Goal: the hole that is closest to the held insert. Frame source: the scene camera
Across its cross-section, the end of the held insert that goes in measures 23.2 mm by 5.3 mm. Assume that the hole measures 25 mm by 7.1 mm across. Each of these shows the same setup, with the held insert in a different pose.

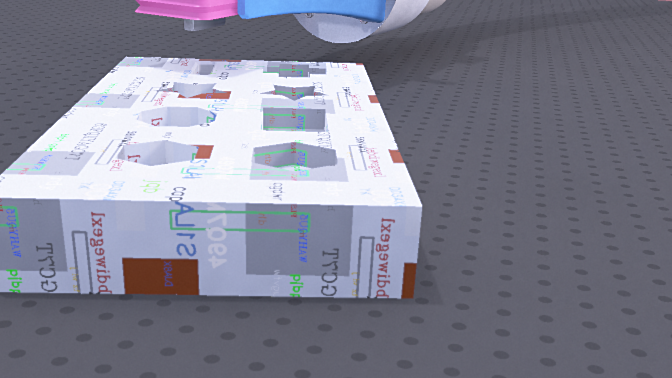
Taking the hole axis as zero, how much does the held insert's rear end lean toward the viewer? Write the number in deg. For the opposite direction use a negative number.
0
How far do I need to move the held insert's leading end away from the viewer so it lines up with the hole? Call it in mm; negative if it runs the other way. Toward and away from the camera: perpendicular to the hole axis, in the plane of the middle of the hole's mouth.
-10.8
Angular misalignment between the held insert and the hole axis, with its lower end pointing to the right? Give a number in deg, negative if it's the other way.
0
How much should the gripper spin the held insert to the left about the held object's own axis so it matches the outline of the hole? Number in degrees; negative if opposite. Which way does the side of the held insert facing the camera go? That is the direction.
-30

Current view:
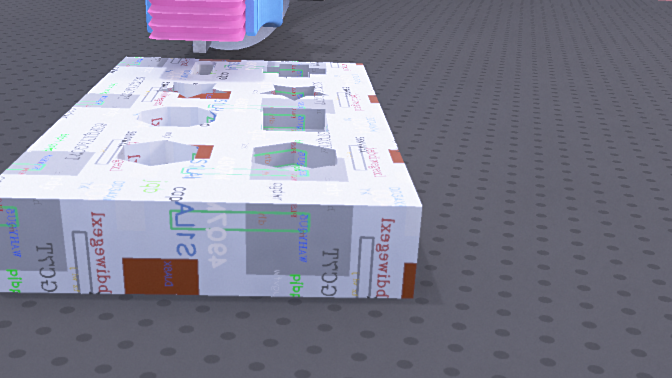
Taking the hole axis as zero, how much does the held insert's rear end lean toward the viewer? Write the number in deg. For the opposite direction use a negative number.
0
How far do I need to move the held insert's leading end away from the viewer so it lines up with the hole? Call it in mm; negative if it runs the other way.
0.0
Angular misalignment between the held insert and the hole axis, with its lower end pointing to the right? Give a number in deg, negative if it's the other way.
0
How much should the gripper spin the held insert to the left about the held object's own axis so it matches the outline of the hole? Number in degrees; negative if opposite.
0

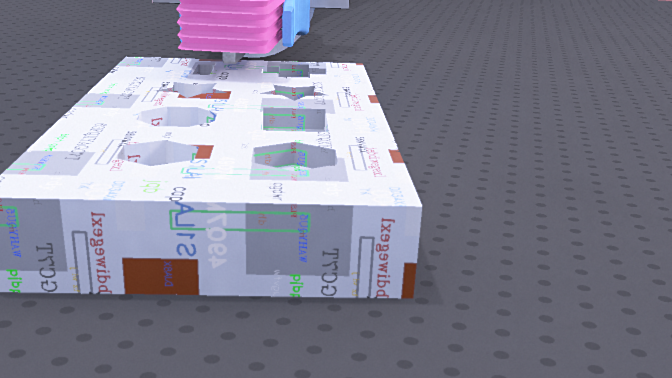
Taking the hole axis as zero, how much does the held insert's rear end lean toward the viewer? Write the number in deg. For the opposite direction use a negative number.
0
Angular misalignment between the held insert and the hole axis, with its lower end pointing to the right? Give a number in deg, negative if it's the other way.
0
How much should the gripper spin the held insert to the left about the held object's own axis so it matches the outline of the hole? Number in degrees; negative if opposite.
-7

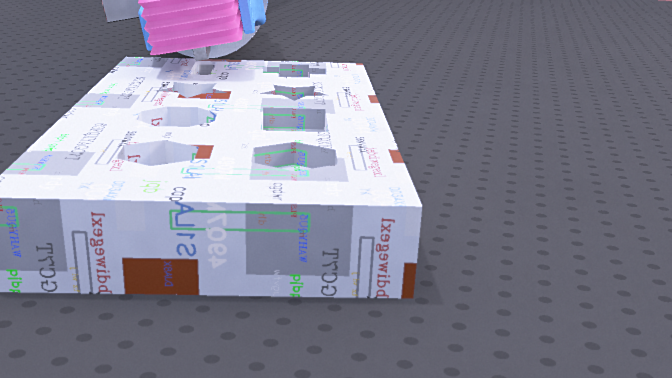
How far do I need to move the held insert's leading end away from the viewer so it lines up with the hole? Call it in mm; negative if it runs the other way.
0.0
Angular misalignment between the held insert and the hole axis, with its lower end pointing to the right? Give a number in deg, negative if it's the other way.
+10
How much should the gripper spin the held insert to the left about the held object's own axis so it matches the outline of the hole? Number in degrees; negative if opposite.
+3

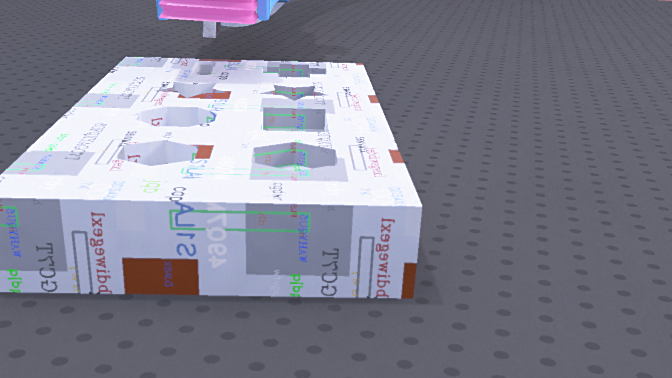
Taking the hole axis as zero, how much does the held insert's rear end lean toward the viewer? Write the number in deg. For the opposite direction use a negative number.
-4
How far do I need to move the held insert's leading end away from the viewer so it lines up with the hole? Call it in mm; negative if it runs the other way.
+4.3
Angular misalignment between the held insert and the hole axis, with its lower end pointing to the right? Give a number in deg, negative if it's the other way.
-2
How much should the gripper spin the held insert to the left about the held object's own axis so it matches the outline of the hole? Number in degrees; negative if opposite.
0

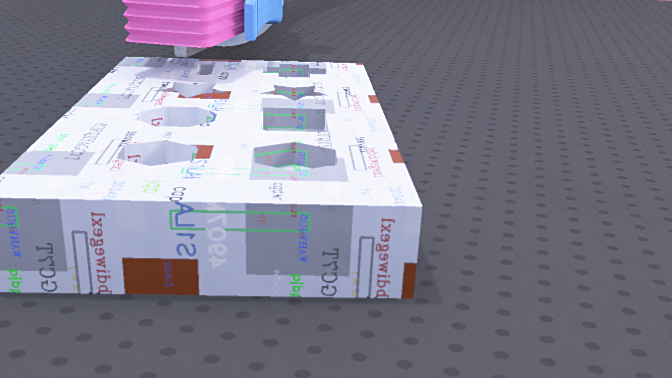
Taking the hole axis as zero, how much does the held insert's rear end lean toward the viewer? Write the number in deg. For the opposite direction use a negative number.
0
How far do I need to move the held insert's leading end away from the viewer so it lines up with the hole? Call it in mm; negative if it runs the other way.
+0.4
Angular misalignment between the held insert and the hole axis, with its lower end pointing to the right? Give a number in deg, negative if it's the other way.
0
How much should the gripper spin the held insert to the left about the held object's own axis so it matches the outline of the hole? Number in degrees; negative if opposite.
-16

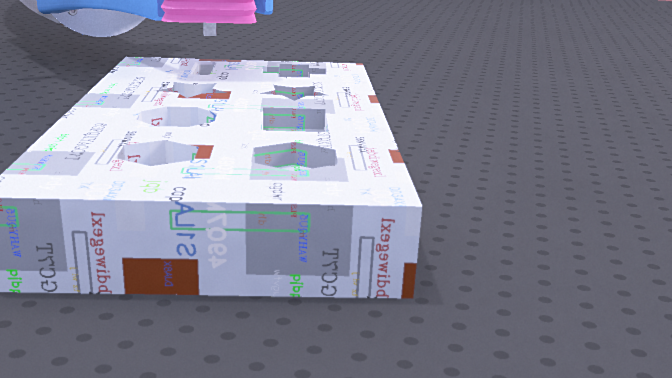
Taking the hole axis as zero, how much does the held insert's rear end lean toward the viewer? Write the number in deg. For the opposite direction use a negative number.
0
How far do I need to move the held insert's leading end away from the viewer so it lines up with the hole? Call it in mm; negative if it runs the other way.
+0.5
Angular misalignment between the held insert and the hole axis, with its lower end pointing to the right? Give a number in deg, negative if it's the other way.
0
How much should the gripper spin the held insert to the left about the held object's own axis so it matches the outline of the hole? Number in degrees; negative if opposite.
+5

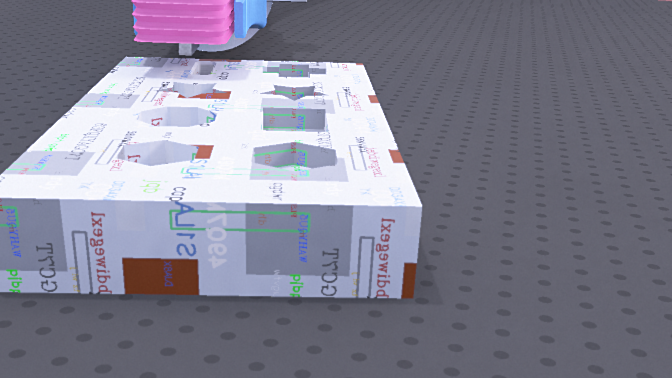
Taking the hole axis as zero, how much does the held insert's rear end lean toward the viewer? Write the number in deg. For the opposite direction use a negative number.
0
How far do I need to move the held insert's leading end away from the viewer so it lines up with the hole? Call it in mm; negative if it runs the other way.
-2.7
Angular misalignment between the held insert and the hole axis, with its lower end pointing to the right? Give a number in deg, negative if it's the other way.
0
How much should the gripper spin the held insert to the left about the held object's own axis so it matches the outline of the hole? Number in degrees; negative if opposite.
-2
